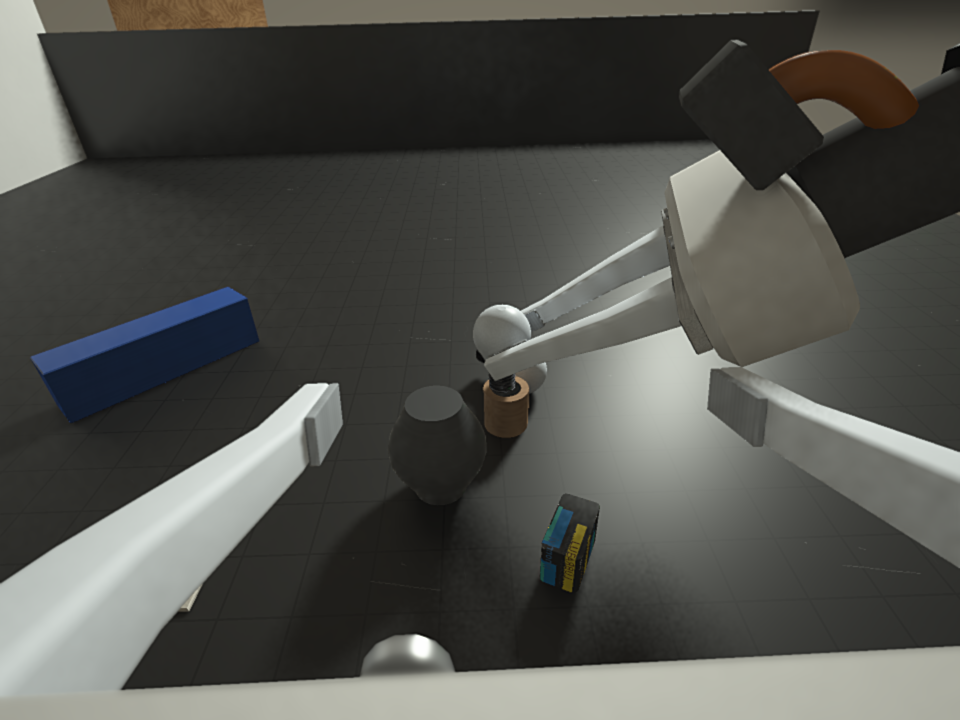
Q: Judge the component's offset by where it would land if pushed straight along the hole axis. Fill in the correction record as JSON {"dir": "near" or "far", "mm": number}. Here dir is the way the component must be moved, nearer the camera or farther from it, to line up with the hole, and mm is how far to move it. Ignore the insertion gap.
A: {"dir": "near", "mm": 1.4}
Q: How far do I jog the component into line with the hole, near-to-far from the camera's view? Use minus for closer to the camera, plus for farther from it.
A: -1.4 mm
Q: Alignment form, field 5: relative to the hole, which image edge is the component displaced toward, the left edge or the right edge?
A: Left edge
